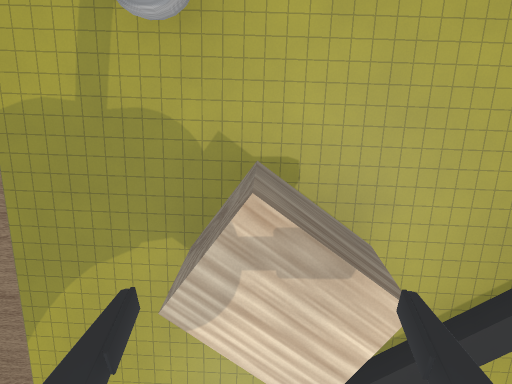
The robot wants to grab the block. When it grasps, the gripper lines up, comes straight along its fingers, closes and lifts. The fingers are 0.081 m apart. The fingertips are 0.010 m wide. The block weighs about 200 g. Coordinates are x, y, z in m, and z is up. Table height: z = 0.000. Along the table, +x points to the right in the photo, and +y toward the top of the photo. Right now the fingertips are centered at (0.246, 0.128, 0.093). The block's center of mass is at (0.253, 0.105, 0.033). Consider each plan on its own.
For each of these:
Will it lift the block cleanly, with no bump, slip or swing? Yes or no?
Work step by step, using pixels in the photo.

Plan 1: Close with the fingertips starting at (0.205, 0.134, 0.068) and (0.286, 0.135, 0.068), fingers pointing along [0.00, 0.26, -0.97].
Open fingertips: (158, 247) and (377, 248)
Their height above the table: 0.068 m
Way in: clear.
Between the pads: nothing. They close 0.002 m short of it.
Answer: No

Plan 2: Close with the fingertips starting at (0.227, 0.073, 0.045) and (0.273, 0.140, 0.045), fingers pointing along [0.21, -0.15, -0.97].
Open fingertips: (227, 345) and (331, 212)
Their height above the table: 0.045 m
Way in: clear.
The fingers overlap it by 0.022 m from their tips.
Width at the pads: 0.063 m
Once gripped, the pads press on it head-on.
Weight: about 200 g
Center of mass: (282, 274)
The pads can hold that.
Answer: Yes

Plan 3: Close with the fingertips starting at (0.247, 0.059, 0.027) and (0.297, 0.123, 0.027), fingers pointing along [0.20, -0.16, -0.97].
Open fingertips: (267, 346) and (373, 236)
Their height above the table: 0.027 m
Way in: clear.
The fingers overlap it by 0.041 m from their tips.
Width at the pads: 0.063 m
Once gripped, the pads press on it head-on.
Weight: about 200 g
Center of mass: (282, 274)
The pads can hold that.
Answer: Yes

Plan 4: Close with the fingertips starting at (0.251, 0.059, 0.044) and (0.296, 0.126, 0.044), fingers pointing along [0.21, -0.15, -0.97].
Open fingertips: (276, 371) and (383, 245)
Their height above the table: 0.044 m
Way in: clear.
The fingers overlap it by 0.023 m from their tips.
Width at the pads: 0.063 m
Once gripped, the pads press on it head-on.
Weight: about 200 g
Center of mass: (282, 274)
The pads can hold that.
Answer: Yes

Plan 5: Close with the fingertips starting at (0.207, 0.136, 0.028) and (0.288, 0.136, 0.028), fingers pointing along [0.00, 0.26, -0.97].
Open fingertips: (185, 209) and (356, 210)
Their height above the table: 0.028 m
Way in: clear.
The fingers overlap it by 0.040 m from their tips.
They meet a corner or a slope.
That's too steep for friction to hold.
Answer: No

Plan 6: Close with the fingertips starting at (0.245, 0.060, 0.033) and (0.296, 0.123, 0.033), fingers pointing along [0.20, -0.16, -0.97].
Open fingertips: (265, 354) and (374, 241)
Their height above the table: 0.033 m
Way in: clear.
The fingers overlap it by 0.034 m from their tips.
Width at the pads: 0.063 m
Once gripped, the pads press on it head-on.
Weight: about 200 g
Center of mass: (282, 274)
The pads can hold that.
Answer: Yes
